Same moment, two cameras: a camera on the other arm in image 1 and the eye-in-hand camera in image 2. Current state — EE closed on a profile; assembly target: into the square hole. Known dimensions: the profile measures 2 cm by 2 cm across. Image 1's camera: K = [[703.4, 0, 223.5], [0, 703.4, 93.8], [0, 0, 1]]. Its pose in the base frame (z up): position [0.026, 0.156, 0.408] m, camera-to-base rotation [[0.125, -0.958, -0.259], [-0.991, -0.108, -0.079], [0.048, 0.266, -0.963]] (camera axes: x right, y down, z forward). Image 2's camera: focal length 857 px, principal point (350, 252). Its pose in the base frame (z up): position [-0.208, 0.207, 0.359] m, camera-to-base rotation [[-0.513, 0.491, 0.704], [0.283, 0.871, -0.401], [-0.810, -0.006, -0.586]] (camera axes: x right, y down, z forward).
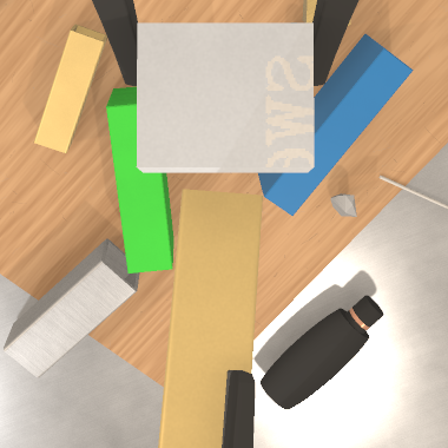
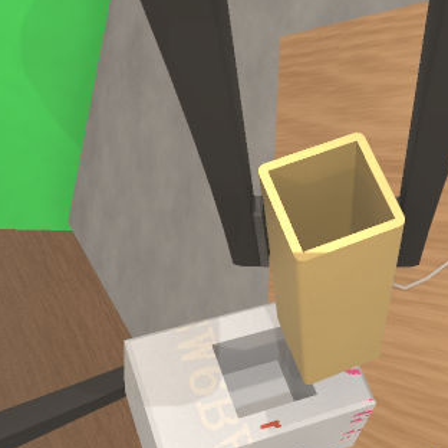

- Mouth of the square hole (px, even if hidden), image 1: (221, 164)
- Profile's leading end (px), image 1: (222, 197)
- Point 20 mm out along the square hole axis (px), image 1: (221, 249)
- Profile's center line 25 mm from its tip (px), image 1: (214, 297)
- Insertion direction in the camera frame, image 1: [0.00, -1.00, 0.04]
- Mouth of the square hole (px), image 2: (264, 369)
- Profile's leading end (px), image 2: (328, 335)
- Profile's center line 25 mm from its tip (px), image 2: (329, 295)
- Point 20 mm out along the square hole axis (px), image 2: (275, 330)
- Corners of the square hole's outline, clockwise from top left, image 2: (211, 344), (288, 324), (317, 394), (238, 418)
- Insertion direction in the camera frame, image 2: [-0.21, 0.56, 0.81]
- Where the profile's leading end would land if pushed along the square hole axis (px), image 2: (321, 352)
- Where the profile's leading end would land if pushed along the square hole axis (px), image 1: (222, 161)

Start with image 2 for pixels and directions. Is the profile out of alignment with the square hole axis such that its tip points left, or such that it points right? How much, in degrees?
Right, 7 degrees

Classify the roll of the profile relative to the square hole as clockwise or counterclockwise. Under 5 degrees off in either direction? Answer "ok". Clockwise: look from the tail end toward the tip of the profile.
ok

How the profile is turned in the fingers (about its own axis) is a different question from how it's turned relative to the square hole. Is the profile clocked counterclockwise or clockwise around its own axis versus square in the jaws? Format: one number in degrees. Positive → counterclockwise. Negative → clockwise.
22

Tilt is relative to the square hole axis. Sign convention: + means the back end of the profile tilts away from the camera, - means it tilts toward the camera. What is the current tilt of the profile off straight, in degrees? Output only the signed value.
-11

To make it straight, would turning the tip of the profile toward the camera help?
Yes

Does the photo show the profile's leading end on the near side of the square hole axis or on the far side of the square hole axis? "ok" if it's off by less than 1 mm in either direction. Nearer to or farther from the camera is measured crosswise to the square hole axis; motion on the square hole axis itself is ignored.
Far side
